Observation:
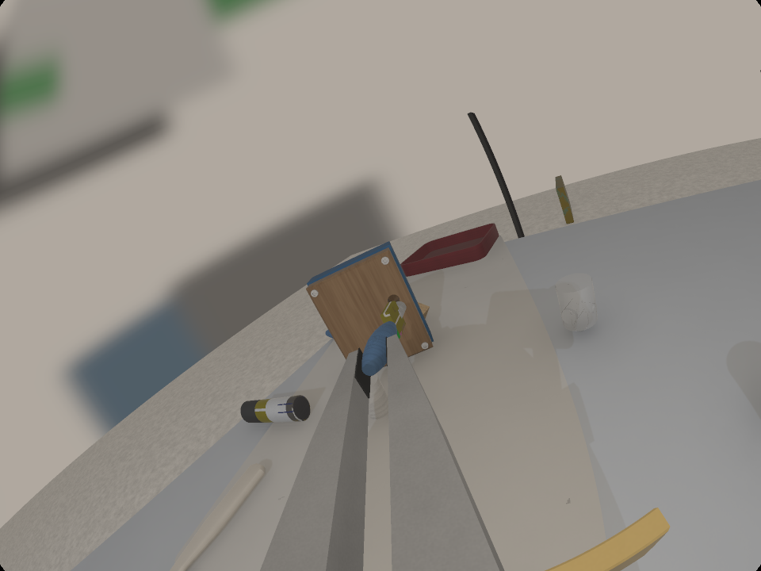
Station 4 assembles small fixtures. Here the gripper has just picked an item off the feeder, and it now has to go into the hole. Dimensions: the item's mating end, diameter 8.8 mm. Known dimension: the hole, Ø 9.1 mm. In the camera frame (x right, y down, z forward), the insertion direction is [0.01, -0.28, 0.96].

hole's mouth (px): (393, 300)
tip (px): (400, 306)
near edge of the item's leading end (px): (399, 301)
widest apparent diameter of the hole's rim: 12 px
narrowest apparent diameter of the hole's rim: 11 px
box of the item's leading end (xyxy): [394, 301, 406, 312]
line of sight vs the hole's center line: 19.2°
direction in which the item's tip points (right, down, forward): [0.26, -0.36, 0.90]
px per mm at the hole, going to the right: 1.4
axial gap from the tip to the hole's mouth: 18 mm
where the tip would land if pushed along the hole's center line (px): (398, 298)
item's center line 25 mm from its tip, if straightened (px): (402, 321)
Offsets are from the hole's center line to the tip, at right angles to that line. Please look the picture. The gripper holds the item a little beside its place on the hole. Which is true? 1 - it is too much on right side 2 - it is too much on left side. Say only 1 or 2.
1
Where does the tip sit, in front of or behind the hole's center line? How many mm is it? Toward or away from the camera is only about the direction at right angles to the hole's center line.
1 mm in front
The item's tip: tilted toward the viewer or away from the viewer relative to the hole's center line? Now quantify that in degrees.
3.4° toward
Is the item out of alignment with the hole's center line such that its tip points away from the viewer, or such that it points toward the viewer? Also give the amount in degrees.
3.4° toward
